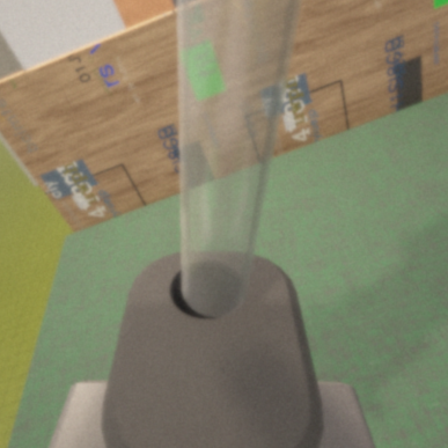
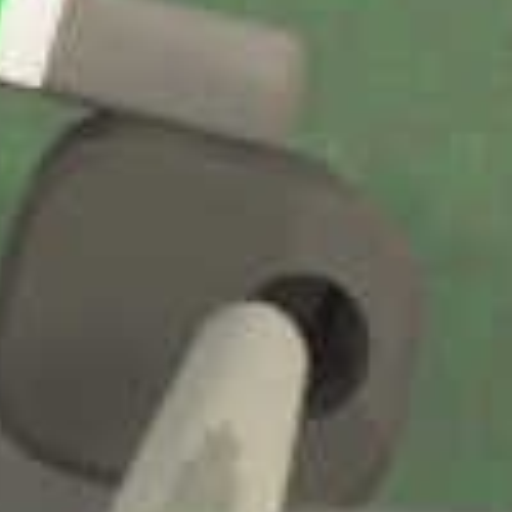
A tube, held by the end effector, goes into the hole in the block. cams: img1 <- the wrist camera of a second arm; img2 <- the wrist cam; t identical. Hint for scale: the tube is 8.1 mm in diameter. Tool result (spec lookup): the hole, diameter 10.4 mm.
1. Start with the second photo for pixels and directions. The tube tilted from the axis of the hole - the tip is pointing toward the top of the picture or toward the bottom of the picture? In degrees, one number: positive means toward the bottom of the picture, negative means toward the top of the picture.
-0.4
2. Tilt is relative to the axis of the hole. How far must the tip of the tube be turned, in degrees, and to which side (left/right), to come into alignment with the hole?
8.2 degrees, left
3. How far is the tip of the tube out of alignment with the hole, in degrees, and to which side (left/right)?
8.2 degrees, right
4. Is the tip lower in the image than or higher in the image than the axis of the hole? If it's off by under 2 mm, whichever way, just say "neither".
neither
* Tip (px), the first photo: [214, 287]
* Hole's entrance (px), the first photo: [206, 287]
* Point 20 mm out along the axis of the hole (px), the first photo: [205, 168]
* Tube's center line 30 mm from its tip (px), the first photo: [233, 58]
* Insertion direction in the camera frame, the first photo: [0.00, 0.83, 0.56]
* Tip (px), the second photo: [249, 361]
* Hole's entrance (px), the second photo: [301, 346]
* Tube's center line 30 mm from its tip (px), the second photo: [208, 484]
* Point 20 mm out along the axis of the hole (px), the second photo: [332, 411]
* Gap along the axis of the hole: 4.8 mm
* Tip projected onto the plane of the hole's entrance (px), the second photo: [245, 347]
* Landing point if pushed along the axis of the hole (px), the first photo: [214, 311]
